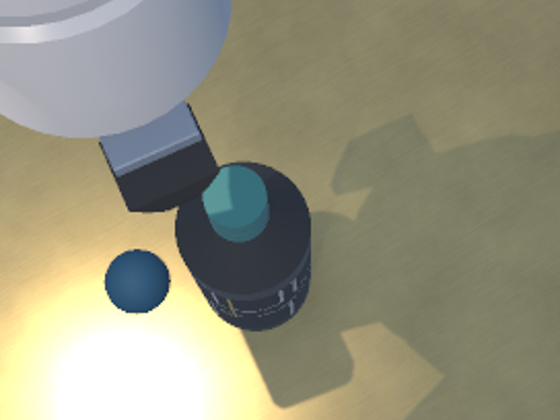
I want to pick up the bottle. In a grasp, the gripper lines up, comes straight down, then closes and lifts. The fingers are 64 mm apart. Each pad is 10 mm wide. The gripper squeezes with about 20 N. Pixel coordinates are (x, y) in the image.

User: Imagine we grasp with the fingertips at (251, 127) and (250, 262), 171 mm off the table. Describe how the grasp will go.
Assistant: It's held firmly, and lifts cleanly.
